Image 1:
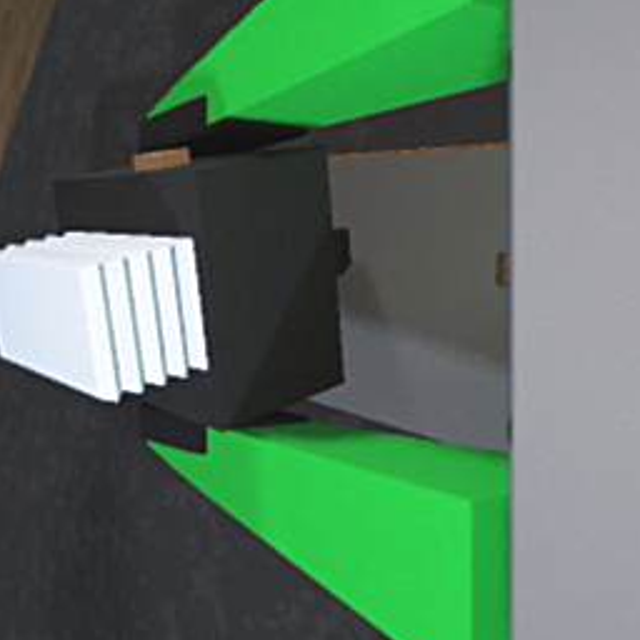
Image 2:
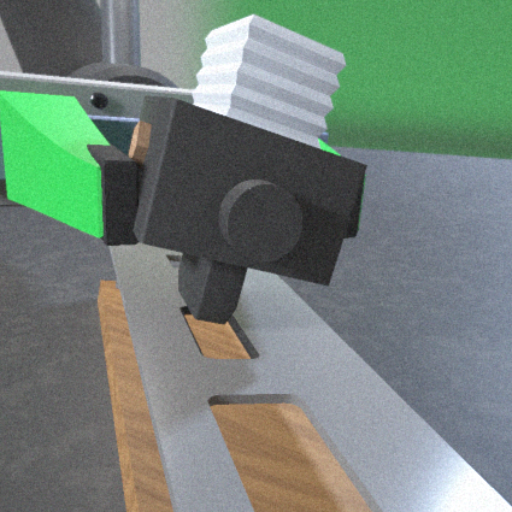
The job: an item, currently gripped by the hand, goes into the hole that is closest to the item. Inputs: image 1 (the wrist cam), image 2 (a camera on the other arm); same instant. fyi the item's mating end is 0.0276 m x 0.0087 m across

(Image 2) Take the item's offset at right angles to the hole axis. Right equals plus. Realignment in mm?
4 mm

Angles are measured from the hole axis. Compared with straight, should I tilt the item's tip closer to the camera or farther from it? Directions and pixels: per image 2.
Farther from the camera.

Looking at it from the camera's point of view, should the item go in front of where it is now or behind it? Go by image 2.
front

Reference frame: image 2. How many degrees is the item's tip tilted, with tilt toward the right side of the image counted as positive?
-7.6°

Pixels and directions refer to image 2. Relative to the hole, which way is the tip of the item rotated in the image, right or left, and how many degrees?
Left, 7.6 degrees
